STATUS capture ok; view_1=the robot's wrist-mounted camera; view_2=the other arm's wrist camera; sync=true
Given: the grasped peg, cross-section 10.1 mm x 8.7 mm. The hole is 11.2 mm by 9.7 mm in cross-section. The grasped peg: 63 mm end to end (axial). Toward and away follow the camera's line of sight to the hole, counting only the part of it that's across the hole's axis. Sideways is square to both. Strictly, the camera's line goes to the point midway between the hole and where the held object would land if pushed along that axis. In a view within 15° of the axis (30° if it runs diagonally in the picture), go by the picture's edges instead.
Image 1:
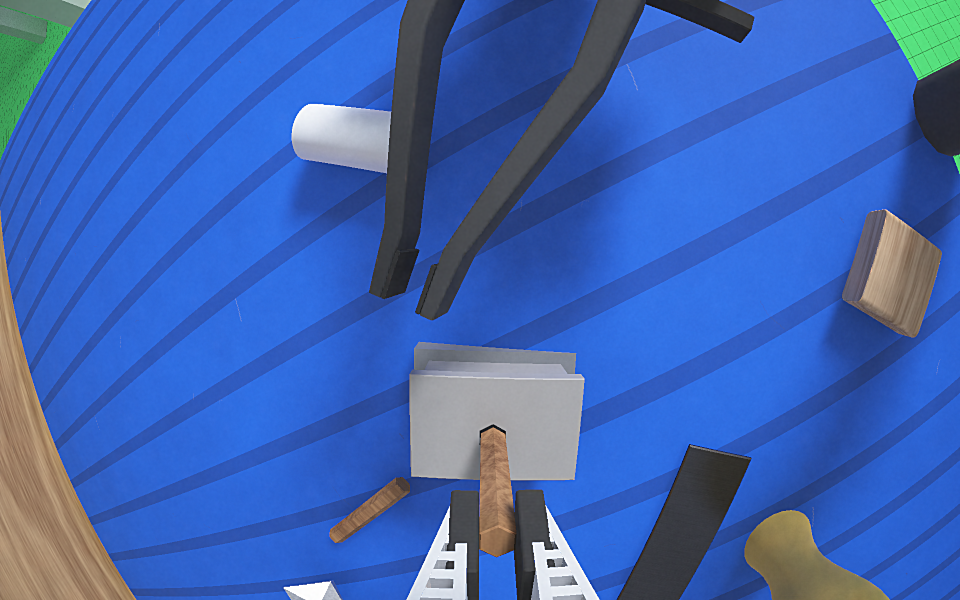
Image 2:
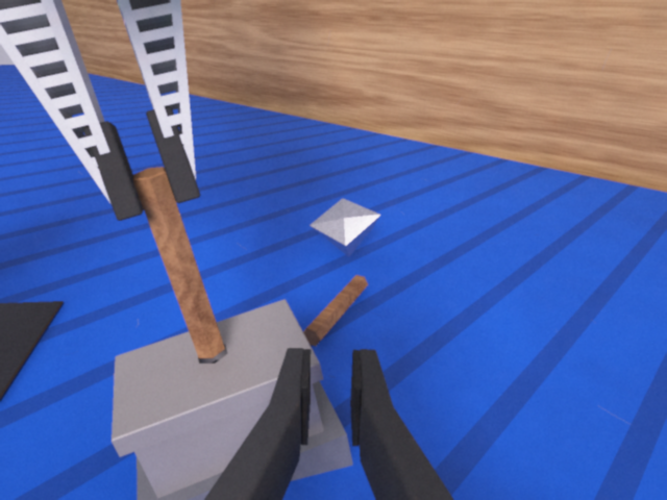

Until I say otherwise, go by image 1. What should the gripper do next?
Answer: It's lined up and straight, so guide it straight in.
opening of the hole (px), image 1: x=492, y=437
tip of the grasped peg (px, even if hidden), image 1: x=492, y=439
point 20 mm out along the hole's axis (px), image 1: x=493, y=461
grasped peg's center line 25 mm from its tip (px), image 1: x=494, y=471
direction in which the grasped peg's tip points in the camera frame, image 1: [0.01, -0.10, 0.99]
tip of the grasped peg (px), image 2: x=211, y=350
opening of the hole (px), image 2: x=212, y=353
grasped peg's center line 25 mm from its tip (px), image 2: x=189, y=287
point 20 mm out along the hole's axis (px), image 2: x=195, y=304
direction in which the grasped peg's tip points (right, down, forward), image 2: [0.16, 0.87, 0.47]
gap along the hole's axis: 1.6 mm
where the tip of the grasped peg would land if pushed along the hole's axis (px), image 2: x=212, y=353
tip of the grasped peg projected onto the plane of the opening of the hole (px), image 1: x=492, y=437
